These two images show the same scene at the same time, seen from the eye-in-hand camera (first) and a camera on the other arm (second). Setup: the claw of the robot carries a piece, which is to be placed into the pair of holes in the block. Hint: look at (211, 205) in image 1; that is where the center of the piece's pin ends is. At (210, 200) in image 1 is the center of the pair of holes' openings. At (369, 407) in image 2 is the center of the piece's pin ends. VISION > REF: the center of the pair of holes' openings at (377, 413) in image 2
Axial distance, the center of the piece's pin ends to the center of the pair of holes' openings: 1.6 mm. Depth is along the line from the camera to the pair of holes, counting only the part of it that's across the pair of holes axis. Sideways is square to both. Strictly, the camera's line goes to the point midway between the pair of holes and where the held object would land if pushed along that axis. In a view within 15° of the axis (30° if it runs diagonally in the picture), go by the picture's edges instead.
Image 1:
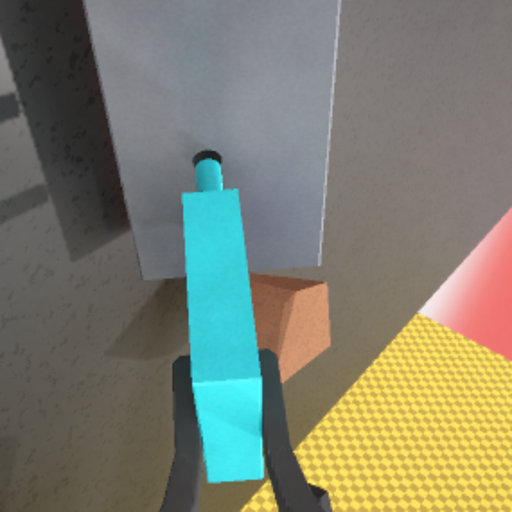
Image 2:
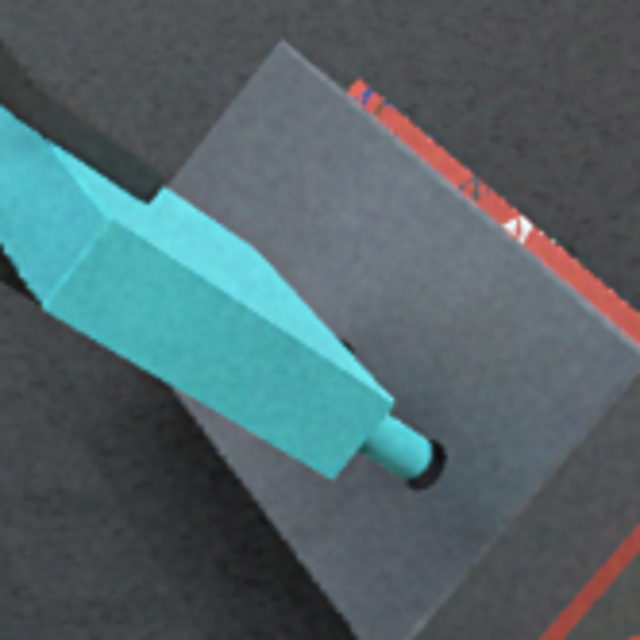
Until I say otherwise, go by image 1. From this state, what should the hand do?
It's lined up and straight, so push it straight in.
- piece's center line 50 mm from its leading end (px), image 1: (230, 419)
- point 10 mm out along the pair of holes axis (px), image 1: (213, 234)
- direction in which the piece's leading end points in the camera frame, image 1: [-0.04, -0.73, 0.68]
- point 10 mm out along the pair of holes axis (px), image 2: (320, 376)
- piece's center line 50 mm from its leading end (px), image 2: (39, 195)
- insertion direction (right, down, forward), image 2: [0.64, 0.38, 0.67]
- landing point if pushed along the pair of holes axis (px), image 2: (377, 413)
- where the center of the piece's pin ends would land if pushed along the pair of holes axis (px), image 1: (210, 200)
